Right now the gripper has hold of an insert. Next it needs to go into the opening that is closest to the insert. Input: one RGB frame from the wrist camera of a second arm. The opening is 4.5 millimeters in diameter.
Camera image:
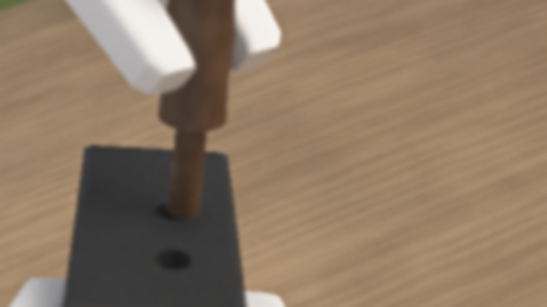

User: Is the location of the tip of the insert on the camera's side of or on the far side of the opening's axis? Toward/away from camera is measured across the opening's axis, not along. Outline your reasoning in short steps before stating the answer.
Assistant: Tip at (183, 211), opening at (172, 211)
Gap along the axis ≈ 1.1 mm
Pushed straight in, it lands at (183, 218)
Its miss has a component of 6.5 px towards the camera
Scale that way ≈ 3.91 px/mm
Offset = 6.5 / 3.91 = 1.7 mm
So: camera's side

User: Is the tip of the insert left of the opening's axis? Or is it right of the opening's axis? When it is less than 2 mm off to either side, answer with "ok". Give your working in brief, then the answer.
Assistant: Tip at (183, 211), opening at (172, 211)
Gap along the axis ≈ 1.1 mm
Pushed straight in, it lands at (183, 218)
Its miss has a component of 11.1 px right
Scale that way ≈ 7.7 px/mm
Offset = 11.1 / 7.7 = 1.4 mm
So: ok

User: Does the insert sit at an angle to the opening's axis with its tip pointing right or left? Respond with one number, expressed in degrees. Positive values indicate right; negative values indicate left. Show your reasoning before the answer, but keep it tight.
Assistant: Tip at (183, 211)
20 mm back along its center line: (196, 67)
If it were straight, that would be at (196, 67)
The difference has a component of 0.3 px right
At about 8.43 px/mm, that's 0.3 / 8.43 = 0.0 mm
Its tail end leans asin(0.0 / 20) = 0° that way
So: 0
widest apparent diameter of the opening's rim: 35 px
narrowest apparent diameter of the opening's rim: 17 px
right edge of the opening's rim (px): (189, 213)
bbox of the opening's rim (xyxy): [155, 202, 189, 220]
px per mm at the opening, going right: 7.7
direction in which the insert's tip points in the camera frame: [-0.03, 0.81, 0.59]
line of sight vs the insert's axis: 59°
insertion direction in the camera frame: [-0.03, 0.81, 0.59]
